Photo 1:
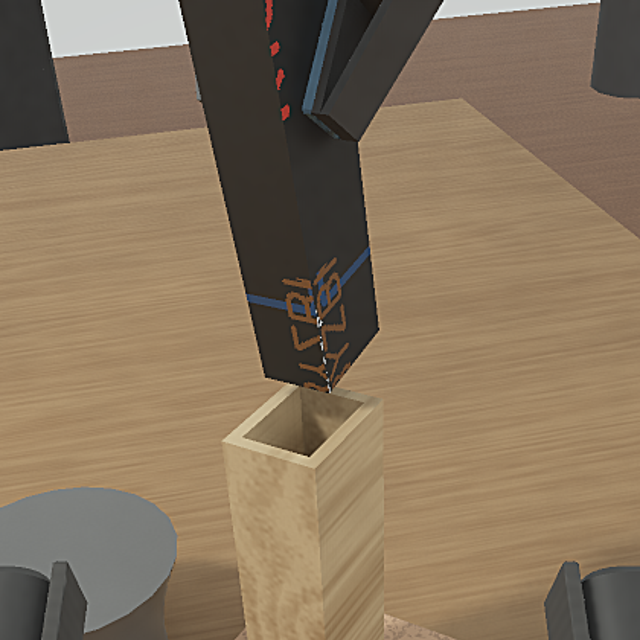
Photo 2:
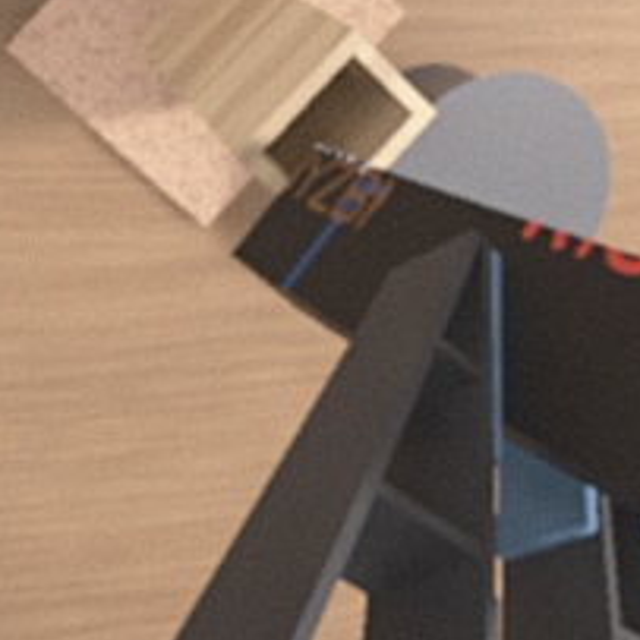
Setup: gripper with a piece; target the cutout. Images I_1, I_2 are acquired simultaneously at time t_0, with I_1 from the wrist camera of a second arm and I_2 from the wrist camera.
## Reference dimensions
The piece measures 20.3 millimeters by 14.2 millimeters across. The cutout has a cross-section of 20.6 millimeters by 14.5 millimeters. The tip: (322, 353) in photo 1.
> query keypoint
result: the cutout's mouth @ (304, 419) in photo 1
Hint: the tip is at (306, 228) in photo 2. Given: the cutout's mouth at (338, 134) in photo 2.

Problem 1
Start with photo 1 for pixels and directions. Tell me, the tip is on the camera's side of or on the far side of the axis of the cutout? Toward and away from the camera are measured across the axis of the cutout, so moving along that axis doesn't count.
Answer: far side

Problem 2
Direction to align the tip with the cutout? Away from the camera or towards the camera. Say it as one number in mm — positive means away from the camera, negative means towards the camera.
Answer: -13

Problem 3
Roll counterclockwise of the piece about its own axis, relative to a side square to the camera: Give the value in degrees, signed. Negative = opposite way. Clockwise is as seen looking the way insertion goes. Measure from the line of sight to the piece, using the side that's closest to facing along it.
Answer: -35

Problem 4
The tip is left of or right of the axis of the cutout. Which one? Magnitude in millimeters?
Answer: right, 4 mm

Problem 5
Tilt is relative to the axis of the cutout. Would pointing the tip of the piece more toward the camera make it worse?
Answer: No

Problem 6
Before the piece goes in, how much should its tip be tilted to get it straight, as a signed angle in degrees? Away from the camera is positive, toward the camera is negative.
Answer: -8°

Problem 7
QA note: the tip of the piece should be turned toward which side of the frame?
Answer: Left
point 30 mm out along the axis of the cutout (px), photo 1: (294, 266)
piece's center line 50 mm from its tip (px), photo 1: (278, 93)
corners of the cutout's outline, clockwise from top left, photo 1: (241, 437), (299, 385), (364, 402), (309, 457)
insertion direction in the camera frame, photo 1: [0.05, 0.77, 0.63]
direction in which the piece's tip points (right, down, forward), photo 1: [0.14, 0.67, 0.73]
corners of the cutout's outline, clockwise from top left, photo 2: (353, 53), (414, 114), (323, 213), (258, 154)
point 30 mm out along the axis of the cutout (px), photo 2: (419, 200)
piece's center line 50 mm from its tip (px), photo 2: (509, 328)
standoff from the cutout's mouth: 6 mm
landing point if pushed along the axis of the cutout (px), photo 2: (293, 213)
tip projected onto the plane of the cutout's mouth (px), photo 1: (324, 382)

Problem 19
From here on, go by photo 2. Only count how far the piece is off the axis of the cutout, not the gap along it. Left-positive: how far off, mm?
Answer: 8 mm

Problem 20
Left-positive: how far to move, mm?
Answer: -8 mm
